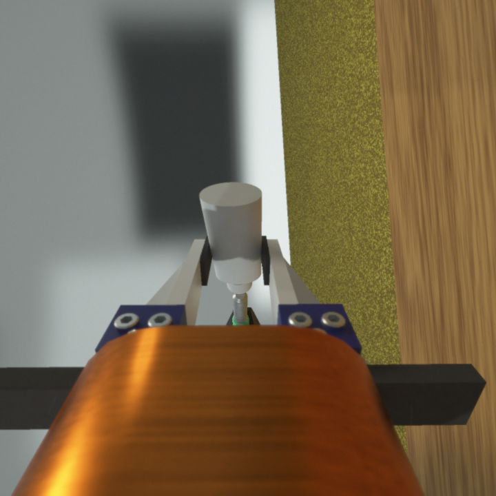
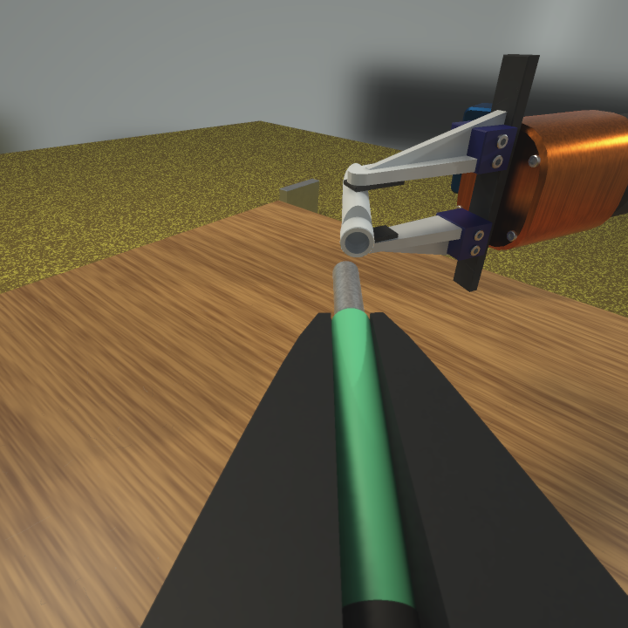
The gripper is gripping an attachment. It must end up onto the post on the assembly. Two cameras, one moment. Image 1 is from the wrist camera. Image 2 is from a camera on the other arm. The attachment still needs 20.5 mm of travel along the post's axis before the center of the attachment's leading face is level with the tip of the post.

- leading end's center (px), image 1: [239, 282]
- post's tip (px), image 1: [240, 295]
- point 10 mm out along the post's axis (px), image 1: [239, 285]
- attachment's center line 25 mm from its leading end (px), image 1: [236, 254]
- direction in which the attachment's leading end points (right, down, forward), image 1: [0.03, 0.60, 0.80]
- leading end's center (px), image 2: [357, 243]
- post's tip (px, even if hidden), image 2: [345, 270]
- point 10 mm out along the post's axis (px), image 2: [344, 256]
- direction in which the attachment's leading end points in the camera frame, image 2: [-0.07, 0.61, -0.79]
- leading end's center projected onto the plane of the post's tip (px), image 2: [361, 270]
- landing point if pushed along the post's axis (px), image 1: [240, 303]

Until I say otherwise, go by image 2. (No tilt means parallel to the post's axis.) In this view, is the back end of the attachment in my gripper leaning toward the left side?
No

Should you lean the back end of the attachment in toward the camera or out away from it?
away

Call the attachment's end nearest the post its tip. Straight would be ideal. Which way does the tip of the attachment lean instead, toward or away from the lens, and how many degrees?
Away from the lens, 1.7°

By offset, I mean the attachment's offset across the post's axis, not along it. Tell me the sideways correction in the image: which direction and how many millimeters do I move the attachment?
Left, 5.2 mm

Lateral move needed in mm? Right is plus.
-5.2 mm

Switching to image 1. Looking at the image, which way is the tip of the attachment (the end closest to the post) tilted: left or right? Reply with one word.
right

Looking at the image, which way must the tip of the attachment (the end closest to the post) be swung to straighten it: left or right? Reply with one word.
left
